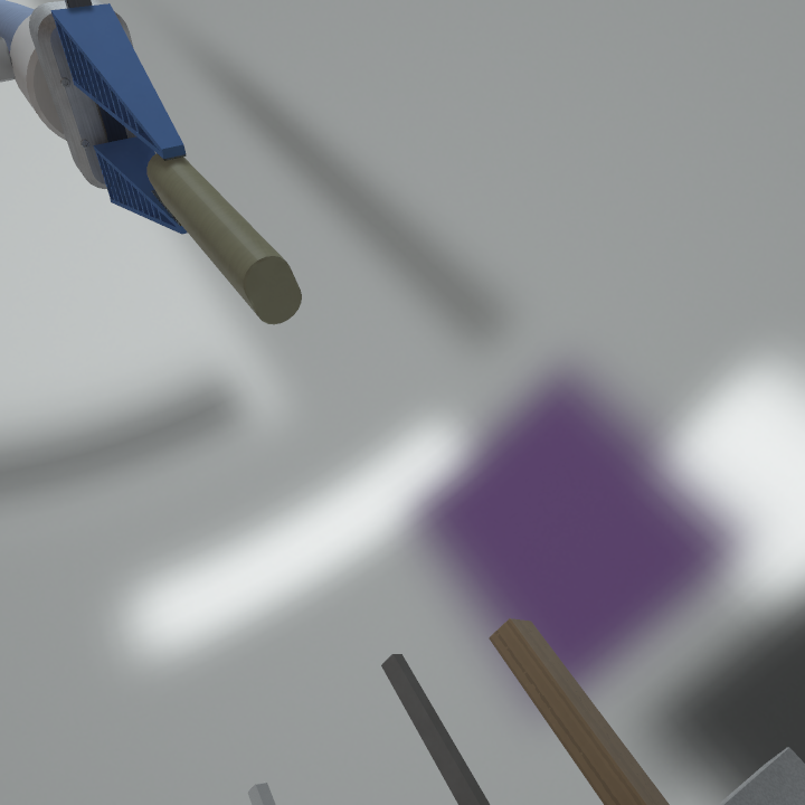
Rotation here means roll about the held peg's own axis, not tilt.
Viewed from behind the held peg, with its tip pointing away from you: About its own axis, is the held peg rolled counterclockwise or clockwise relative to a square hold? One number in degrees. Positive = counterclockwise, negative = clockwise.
-16.1
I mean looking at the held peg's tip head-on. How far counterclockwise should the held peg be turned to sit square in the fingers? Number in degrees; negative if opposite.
-16.1
